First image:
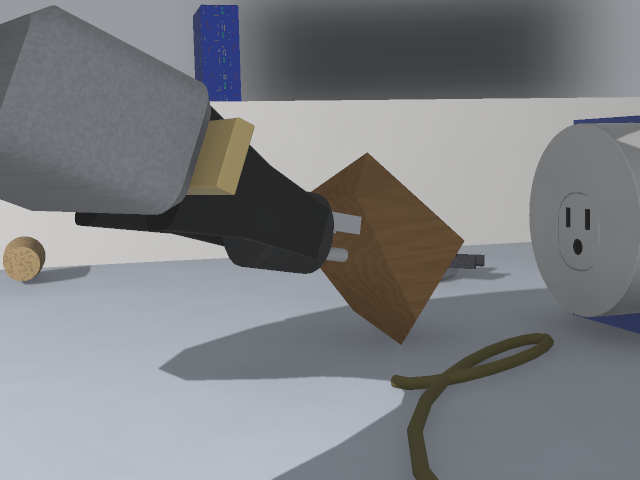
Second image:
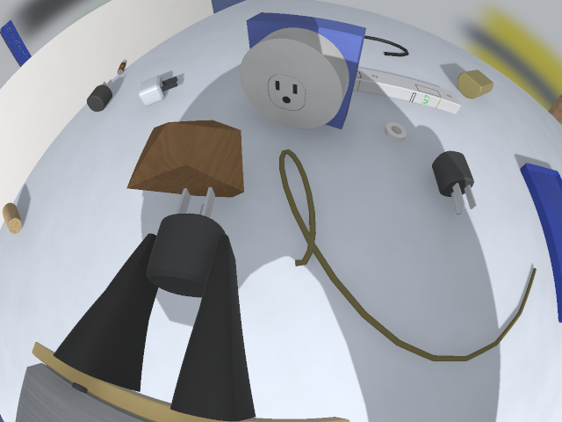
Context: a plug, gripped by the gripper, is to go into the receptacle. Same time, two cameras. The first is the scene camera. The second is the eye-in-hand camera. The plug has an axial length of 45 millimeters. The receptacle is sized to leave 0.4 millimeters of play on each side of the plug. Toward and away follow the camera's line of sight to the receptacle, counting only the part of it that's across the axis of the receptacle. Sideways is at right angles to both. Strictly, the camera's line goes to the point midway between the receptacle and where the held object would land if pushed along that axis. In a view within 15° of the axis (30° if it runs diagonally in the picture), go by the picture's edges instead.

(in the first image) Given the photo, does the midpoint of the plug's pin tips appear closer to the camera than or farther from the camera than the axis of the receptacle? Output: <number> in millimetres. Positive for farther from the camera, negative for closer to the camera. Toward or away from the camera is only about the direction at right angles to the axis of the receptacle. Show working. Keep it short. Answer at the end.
The first image: tip at (346,239), receptacle at (577,231)
The second image: tip at (202,198), receptacle at (286,93)
Let g be the gap along the axis, d the offset away from the first image's camera, and s the offset downward in the first image
s ≈ -2.0 mm
In the first image it looks 80.2 mm out along the axis: 0.83 g + 0.55 d = 80.2
In the second image it looks -6.1 mm across the axis (right is positive): -0.82 d + 0.57 s = -6.1
Solving: g = 92.6 mm, d = 6.0 mm
Answer: 6.0
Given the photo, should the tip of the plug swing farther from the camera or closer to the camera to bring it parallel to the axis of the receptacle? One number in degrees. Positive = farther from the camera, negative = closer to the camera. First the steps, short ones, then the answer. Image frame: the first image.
If it were straight, the plug would be seen about 71° from end-on
It's seen about 48° from end-on
Its back end leans 71 - 48 = 23° closer to the camera, so its tip points farther from the camera
Answer: -23
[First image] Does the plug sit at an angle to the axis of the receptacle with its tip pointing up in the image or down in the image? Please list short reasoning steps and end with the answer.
Tip at (346,239)
10 mm back along its center line: (325,236)
If it were straight, that would be at (319,240)
The difference has a component of 4.3 px up in the image
At about 2.82 px/mm, that's 4.3 / 2.82 = 1.5 mm
Its back end leans asin(1.5 / 10) = 9° that way, so its tip points down in the image
Answer: down
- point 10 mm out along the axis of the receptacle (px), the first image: (555,233)
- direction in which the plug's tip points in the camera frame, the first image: [0.75, 0.11, 0.65]
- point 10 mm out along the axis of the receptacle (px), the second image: (280,101)
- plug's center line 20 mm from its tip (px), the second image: (193,234)
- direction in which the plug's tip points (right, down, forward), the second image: [0.01, -0.80, 0.60]
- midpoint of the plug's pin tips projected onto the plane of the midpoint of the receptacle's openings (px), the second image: (277,89)
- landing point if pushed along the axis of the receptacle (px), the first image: (568,226)
